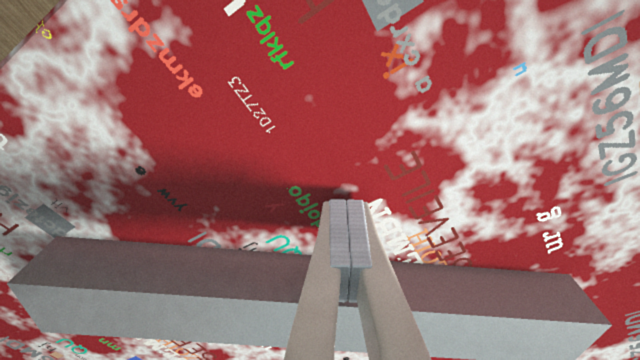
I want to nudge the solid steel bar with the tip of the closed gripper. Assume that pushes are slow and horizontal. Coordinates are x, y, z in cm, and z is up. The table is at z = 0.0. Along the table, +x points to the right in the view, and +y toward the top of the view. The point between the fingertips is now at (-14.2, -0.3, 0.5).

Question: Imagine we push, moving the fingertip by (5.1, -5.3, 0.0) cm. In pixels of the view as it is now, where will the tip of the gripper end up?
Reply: (436, 296)

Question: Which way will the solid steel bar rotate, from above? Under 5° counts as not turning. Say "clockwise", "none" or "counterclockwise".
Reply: clockwise

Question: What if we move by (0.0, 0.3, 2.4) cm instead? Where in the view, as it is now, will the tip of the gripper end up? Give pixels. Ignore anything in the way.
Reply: (348, 253)

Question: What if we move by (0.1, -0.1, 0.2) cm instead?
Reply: (346, 222)
